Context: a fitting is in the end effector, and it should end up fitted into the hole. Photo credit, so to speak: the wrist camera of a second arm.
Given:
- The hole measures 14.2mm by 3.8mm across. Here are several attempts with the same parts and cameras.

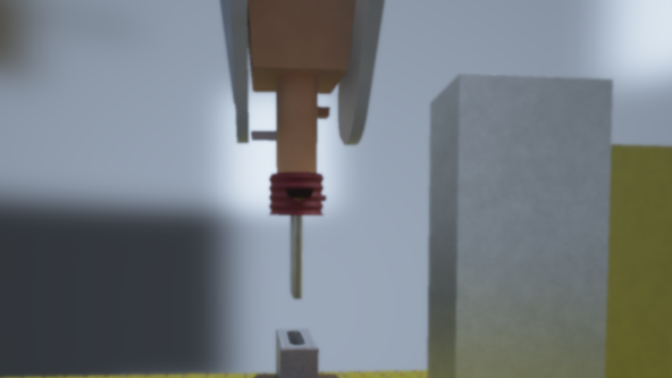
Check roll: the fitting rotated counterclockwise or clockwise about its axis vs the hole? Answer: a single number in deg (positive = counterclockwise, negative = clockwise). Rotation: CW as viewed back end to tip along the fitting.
0
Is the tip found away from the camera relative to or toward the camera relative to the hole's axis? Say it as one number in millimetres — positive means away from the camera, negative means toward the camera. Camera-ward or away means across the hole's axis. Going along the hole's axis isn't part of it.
0
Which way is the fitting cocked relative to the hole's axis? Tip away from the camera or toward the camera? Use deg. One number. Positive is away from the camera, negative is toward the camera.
0
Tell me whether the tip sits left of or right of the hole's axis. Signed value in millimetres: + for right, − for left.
0
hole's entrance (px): [295, 337]

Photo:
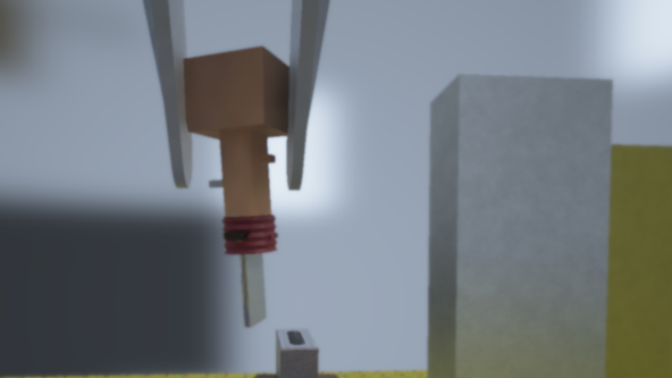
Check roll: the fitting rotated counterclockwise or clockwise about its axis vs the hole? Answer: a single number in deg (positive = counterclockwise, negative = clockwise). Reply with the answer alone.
-24
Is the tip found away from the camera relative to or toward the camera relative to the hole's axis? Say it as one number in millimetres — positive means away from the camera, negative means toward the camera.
12
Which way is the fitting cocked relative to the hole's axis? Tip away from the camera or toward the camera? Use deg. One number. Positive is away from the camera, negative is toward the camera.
0
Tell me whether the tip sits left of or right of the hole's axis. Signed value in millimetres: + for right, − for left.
-11
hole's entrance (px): [295, 337]
